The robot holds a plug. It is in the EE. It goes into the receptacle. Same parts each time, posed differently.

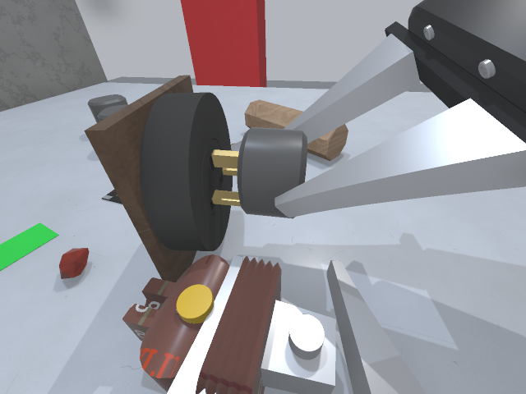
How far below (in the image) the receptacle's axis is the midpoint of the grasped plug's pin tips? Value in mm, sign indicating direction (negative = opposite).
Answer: -3.8

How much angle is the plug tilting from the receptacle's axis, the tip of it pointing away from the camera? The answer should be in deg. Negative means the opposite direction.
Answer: 2
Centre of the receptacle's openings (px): [214, 176]
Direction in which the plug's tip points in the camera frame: [-0.99, -0.09, 0.09]
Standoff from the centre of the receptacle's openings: 1.6 mm

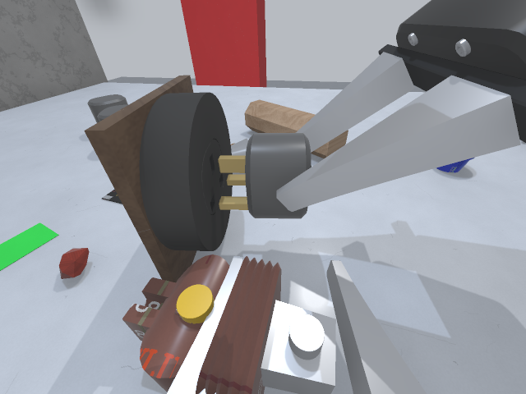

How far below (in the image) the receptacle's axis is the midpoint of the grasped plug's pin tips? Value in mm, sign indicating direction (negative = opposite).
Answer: 0.0

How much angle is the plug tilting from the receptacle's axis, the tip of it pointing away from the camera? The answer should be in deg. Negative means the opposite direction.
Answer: 0
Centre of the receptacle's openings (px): [214, 176]
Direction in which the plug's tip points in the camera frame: [-1.00, -0.01, 0.07]
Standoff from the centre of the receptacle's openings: 3.8 mm

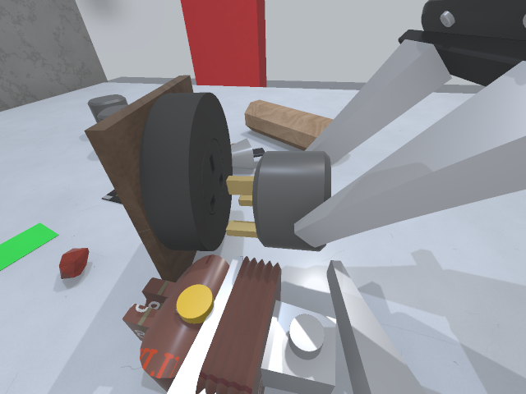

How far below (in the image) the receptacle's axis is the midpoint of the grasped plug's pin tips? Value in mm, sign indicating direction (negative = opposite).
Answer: 10.9

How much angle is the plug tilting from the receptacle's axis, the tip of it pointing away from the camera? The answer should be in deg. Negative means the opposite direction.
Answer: 8
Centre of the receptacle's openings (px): [214, 176]
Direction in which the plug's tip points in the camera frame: [-0.98, -0.04, 0.20]
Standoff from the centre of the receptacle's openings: 11.6 mm

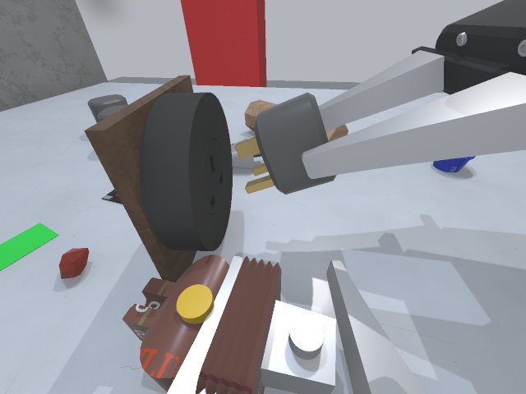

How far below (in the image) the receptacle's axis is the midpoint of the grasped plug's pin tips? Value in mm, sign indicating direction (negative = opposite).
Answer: -6.6

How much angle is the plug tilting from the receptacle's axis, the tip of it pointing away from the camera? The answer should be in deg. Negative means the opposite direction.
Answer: 12
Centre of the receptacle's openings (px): [214, 176]
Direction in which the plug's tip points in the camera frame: [-0.92, 0.27, 0.30]
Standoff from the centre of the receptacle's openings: 15.4 mm

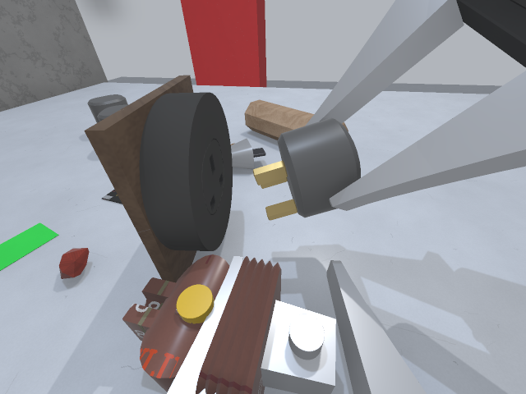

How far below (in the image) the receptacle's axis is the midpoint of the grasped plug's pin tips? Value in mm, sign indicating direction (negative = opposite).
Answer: 5.5
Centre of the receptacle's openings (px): [214, 176]
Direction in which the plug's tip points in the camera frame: [-0.96, 0.28, 0.08]
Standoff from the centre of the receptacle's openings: 24.5 mm

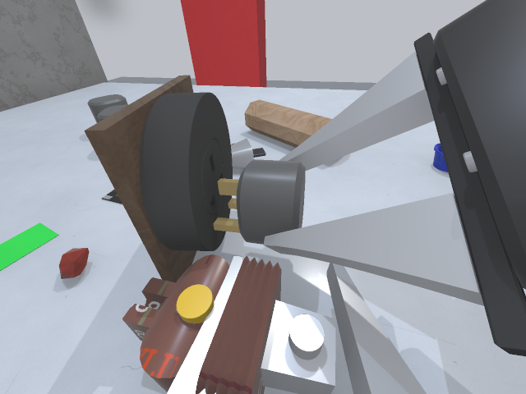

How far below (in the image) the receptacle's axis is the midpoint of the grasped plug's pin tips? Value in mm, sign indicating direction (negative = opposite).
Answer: 12.1

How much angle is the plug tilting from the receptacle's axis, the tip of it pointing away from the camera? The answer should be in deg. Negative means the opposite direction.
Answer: 9
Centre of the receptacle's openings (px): [214, 176]
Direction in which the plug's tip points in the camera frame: [-0.97, -0.08, 0.22]
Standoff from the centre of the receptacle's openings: 2.3 mm

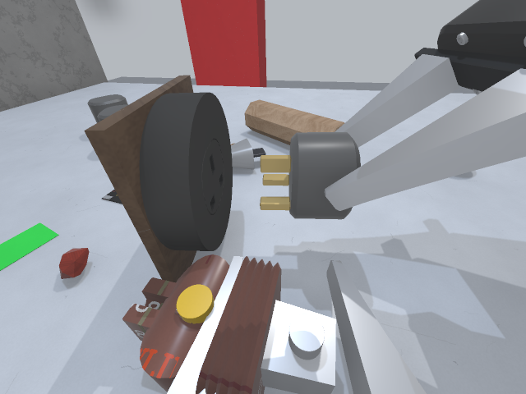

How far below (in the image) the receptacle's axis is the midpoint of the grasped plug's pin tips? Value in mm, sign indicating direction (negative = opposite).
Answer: -0.2

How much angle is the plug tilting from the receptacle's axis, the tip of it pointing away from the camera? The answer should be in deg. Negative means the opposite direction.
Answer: 0
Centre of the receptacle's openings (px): [214, 176]
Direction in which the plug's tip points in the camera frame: [-1.00, -0.01, 0.07]
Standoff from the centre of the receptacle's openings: 25.2 mm

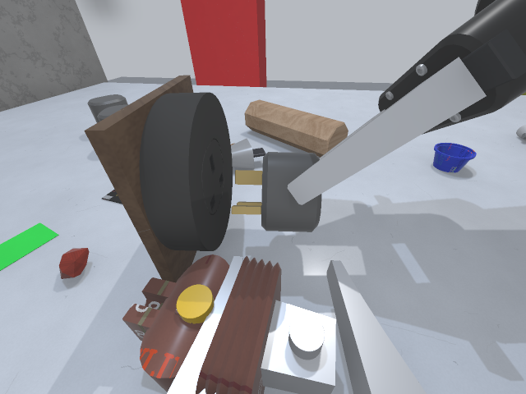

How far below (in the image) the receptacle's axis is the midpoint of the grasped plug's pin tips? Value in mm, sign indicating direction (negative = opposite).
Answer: 7.7

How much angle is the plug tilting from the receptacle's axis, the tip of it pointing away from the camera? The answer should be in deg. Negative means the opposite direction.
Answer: -3
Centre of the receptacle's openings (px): [214, 176]
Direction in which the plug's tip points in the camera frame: [-1.00, -0.03, 0.02]
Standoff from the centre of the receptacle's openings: 10.0 mm
